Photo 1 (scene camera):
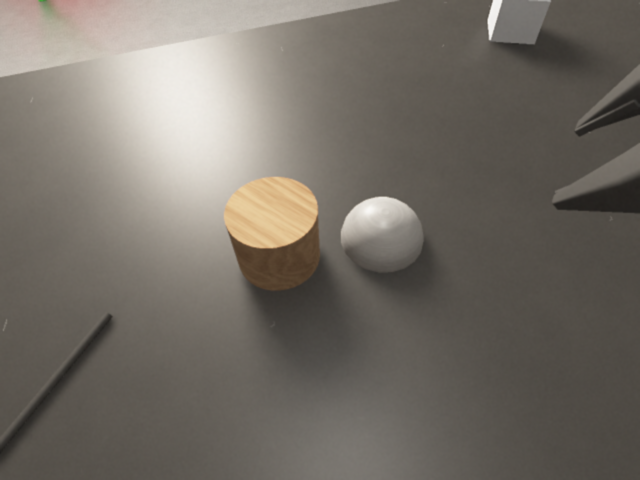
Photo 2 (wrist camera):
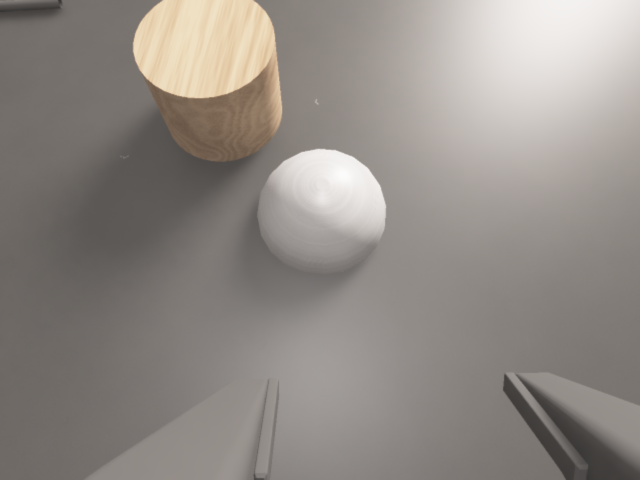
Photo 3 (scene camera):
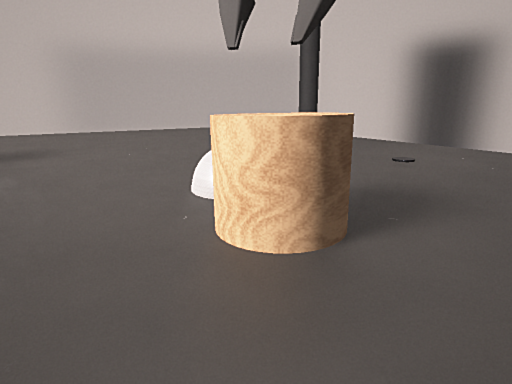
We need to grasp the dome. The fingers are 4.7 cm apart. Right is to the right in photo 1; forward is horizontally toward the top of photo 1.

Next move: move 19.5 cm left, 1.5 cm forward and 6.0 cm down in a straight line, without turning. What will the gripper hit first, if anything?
The wooden cylinder
